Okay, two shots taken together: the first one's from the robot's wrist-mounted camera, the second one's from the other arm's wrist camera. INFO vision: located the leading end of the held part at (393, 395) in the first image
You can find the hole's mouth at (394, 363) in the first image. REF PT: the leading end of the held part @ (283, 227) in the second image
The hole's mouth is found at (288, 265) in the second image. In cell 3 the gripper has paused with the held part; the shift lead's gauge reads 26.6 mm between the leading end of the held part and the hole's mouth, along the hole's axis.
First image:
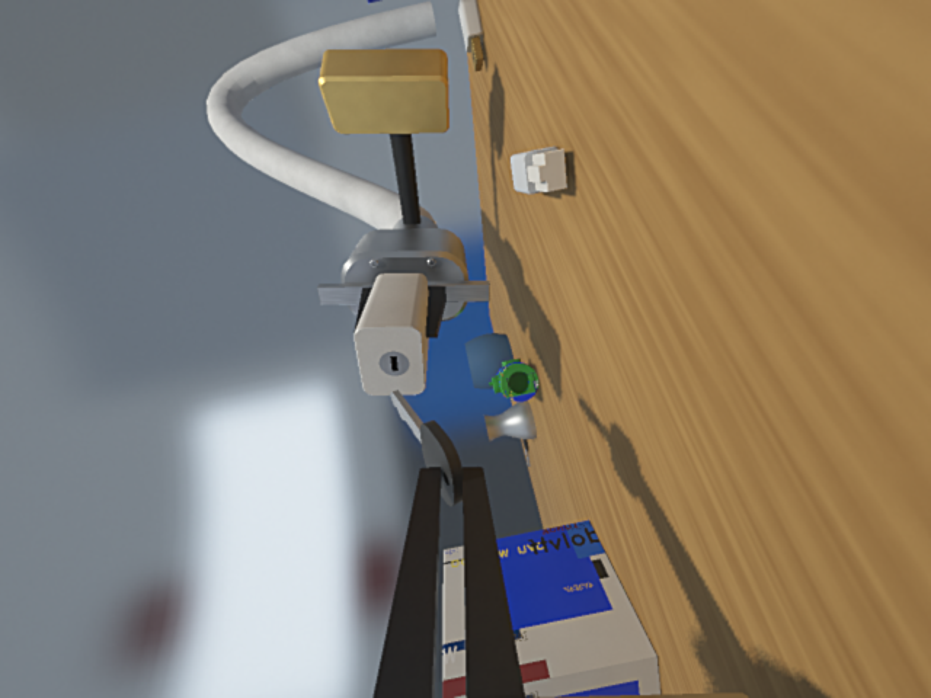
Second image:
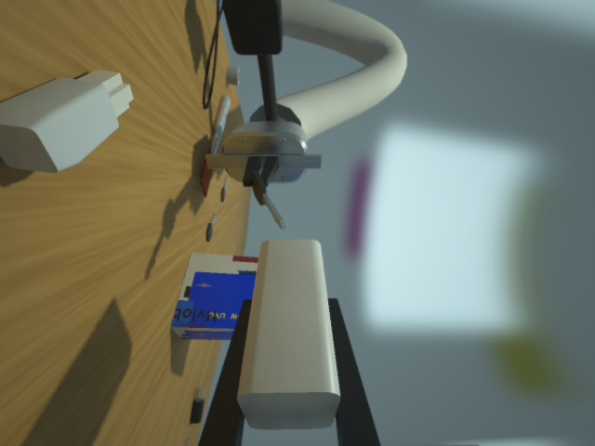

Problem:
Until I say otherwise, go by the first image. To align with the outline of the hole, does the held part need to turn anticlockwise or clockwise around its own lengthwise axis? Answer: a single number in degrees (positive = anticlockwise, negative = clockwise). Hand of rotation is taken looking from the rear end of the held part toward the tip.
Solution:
-1

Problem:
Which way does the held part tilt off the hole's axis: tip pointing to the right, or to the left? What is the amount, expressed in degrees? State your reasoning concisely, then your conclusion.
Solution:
Tip at (393, 395)
50 mm back along its center line: (453, 479)
If it were straight, that would be at (372, 515)
The difference has a component of 72.5 px to the right
At about 3.62 px/mm, that's 72.5 / 3.62 = 20.0 mm
Its rear end leans asin(20.0 / 50) = 24° that way, so its tip points to the left
So: Left, 24 degrees

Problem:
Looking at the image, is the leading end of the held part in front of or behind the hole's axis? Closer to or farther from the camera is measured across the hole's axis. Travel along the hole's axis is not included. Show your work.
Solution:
The first image: tip at (393, 395), hole at (394, 363)
The second image: tip at (283, 227), hole at (288, 265)
Let g be the gap along the axis, d the offset away from the first image's camera, and s the offset to the right in the first image
s ≈ 2.2 mm
In the first image it looks 12.0 mm out along the axis: 0.59 g + 0.81 d - 0.01 s = 12.0
In the second image it looks 22.4 mm out along the axis: 0.75 g - 0.63 d - 0.18 s = 22.4
Solving: g = 26.6 mm, d = -4.5 mm
So: In front

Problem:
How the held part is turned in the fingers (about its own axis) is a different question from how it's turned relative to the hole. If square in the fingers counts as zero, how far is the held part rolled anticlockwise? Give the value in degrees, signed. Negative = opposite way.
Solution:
3

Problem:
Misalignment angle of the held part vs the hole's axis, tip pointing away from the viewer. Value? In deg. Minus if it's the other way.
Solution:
15
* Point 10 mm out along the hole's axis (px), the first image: (391, 377)
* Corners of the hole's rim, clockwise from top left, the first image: (390, 356), (396, 356), (398, 371), (391, 371)
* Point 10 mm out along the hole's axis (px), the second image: (288, 252)
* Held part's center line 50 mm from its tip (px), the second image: (254, 182)
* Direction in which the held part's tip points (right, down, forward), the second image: [0.45, 0.63, -0.63]
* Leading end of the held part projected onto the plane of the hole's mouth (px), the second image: (282, 261)
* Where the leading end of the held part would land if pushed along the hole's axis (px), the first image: (400, 356)

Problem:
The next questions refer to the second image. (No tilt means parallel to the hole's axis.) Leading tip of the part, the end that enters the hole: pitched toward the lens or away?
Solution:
Away

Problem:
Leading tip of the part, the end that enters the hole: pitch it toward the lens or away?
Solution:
Toward the lens
